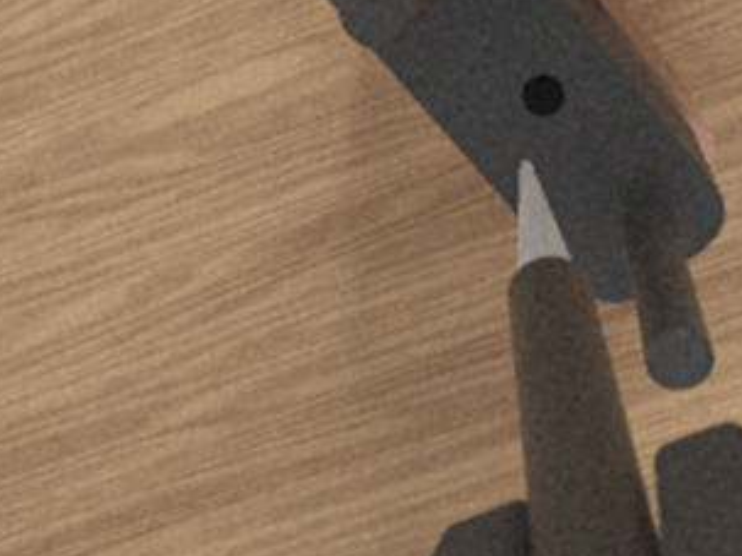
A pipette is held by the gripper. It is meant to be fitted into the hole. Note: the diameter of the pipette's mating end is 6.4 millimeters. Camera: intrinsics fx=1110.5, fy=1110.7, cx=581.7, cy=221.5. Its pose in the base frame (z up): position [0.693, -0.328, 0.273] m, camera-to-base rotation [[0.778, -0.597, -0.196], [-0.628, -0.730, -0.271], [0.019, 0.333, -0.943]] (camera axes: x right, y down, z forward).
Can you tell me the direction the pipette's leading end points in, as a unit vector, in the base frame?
[-0.04, 0.08, -1.00]

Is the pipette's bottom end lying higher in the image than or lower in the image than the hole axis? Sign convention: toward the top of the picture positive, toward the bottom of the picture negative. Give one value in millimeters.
-2.6

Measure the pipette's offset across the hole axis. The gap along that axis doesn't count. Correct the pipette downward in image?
No

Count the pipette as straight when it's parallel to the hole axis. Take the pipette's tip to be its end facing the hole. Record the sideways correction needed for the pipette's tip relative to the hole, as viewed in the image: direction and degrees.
Right, 5°

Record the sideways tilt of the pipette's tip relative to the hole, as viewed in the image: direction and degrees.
Left, 5°

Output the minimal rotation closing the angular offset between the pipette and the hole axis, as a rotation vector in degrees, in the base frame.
[-5, -3, 0]

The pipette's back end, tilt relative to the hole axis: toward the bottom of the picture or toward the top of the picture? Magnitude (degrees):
Down, 2°

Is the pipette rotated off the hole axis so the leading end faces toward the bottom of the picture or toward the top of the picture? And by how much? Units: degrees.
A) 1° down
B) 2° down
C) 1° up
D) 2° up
D

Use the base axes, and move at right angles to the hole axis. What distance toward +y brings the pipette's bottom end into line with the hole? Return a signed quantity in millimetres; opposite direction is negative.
0.8

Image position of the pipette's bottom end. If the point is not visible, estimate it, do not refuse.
(525, 165)

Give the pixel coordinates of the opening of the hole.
(543, 95)

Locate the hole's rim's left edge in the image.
(521, 95)

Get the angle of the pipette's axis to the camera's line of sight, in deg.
19°

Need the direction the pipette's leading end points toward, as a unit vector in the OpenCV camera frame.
[-0.10, -0.36, 0.93]

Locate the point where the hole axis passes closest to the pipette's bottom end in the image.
(540, 146)

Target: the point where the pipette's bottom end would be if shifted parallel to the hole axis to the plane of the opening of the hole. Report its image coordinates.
(531, 111)
